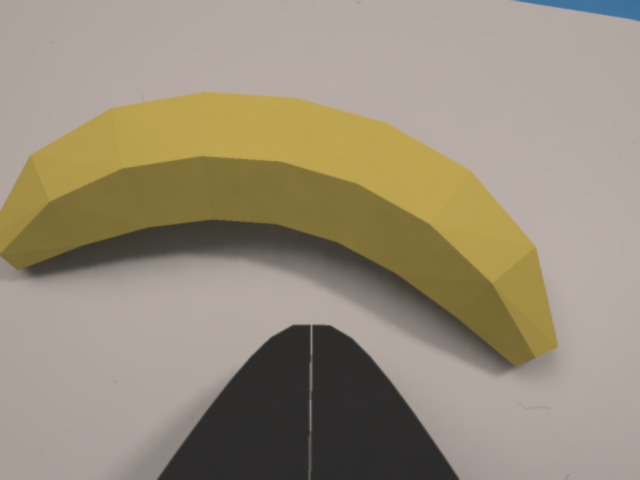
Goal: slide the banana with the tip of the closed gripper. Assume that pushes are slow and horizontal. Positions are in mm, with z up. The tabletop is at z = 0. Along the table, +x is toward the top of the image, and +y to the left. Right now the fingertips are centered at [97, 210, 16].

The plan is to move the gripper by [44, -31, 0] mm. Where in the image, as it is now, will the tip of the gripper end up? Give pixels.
[434, 184]

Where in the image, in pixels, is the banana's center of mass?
[284, 192]

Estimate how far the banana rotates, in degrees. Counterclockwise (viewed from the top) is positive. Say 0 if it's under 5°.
24

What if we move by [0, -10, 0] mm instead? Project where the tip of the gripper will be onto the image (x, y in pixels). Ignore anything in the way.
[355, 356]
